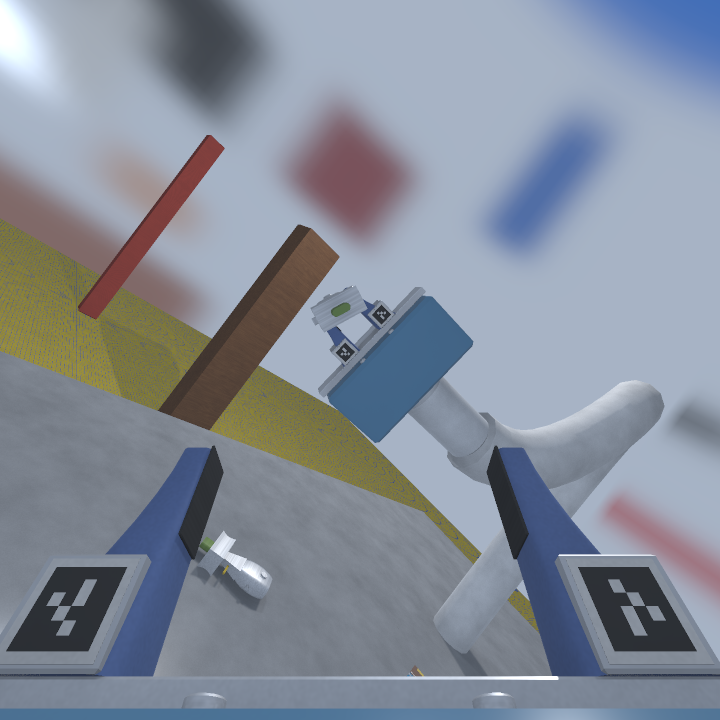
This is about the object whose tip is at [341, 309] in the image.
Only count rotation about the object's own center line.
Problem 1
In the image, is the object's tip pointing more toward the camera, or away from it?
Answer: toward
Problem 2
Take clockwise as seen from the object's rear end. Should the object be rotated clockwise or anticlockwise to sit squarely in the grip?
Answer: clockwise
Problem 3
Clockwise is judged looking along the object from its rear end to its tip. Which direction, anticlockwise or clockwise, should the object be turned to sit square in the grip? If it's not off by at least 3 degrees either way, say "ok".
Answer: clockwise
